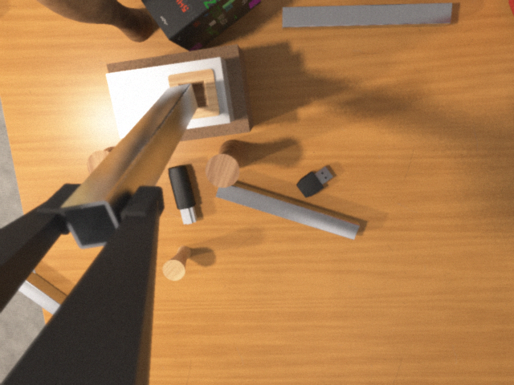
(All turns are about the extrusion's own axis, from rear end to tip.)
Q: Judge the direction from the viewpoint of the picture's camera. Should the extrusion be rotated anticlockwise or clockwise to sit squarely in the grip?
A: clockwise

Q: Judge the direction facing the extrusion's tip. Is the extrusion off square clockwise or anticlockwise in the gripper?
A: clockwise

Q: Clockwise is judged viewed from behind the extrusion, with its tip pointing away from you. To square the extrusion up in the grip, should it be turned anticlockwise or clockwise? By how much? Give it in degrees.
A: 12° clockwise
